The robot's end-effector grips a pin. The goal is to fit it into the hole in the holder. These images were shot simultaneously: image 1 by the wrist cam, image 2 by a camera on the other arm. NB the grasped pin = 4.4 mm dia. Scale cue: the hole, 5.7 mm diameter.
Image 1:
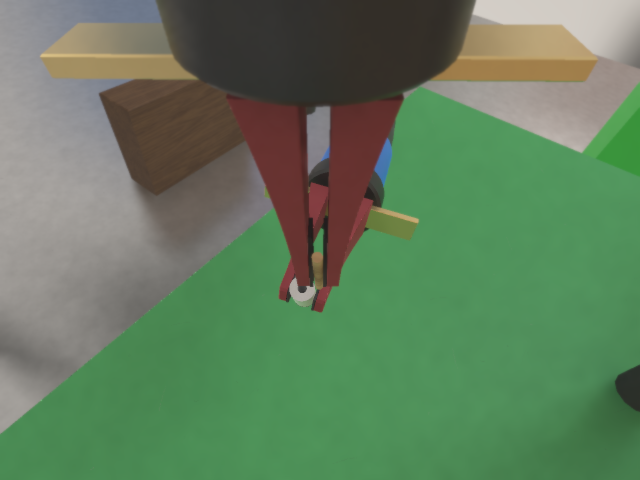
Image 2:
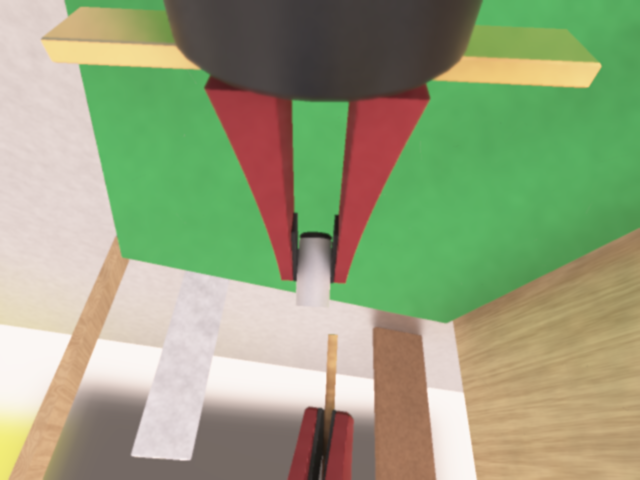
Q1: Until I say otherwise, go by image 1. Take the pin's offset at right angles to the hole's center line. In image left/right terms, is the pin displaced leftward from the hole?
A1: No
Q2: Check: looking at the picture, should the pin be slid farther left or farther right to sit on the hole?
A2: Farther left
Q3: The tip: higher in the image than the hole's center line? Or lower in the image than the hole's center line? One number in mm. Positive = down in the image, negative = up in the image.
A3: 0.4
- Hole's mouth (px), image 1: (302, 288)
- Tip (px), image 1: (319, 285)
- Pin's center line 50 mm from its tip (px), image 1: (317, 267)
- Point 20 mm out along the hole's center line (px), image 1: (300, 282)
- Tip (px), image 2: (332, 334)
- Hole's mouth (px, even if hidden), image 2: (312, 306)
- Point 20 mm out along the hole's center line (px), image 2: (309, 350)
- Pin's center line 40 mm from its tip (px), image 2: (328, 429)
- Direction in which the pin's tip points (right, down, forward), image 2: [0.05, -0.99, 0.15]
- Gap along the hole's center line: 11.9 mm
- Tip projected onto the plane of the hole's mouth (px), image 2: (334, 307)
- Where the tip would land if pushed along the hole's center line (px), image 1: (319, 289)
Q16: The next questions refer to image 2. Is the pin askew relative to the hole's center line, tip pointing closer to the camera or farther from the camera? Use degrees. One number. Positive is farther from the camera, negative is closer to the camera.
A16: 0.0
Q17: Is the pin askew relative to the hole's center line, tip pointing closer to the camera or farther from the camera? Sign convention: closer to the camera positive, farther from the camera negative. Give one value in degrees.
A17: 0.0
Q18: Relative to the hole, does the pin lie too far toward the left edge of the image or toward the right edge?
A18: It lies too far toward the right edge.
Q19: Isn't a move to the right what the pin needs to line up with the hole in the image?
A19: No
